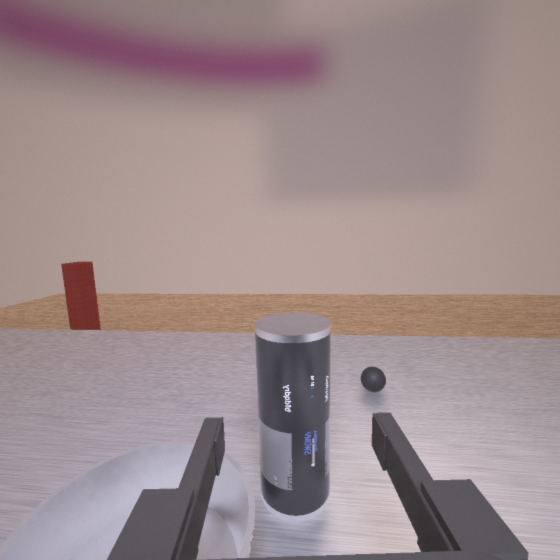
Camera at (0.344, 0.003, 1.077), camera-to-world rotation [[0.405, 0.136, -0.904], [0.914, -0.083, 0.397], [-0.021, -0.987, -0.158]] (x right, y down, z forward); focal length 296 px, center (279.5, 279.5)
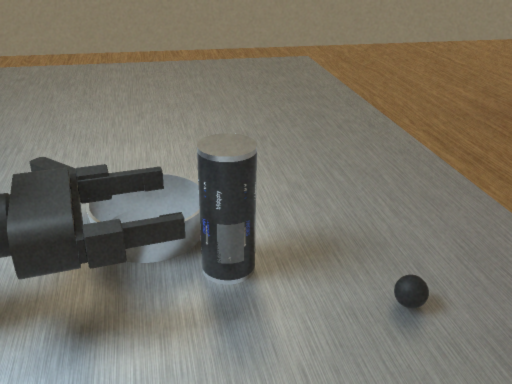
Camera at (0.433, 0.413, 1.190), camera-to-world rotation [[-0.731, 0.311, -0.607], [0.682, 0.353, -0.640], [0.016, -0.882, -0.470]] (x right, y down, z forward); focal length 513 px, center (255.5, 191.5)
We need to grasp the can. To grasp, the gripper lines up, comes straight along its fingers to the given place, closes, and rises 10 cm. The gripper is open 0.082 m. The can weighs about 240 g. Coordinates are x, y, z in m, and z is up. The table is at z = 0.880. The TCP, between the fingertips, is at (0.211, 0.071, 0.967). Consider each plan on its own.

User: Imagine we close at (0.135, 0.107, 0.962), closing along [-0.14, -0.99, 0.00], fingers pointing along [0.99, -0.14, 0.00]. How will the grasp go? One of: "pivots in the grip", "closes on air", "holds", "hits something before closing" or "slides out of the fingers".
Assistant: closes on air

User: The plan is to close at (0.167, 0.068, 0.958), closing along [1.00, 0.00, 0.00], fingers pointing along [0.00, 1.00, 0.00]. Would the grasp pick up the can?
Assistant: No.

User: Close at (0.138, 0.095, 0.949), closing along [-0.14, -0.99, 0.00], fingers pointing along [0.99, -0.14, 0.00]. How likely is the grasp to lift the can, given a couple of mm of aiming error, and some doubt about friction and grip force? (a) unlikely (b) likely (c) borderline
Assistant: a

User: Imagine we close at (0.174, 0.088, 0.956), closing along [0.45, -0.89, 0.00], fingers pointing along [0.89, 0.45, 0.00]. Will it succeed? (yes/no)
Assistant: yes

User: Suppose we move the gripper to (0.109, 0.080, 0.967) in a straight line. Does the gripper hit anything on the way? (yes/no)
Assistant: yes

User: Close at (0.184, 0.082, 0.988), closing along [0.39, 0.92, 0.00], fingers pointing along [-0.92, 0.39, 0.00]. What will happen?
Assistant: It slips out as the fingers close.

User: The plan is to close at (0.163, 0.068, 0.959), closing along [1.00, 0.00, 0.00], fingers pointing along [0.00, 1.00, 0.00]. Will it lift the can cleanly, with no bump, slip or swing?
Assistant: No.

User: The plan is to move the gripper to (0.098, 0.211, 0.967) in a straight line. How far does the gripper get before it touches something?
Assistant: About 0.043 m

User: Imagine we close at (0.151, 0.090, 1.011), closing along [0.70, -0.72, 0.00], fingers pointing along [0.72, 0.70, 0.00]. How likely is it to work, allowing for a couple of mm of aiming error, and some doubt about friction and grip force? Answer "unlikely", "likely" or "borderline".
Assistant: borderline
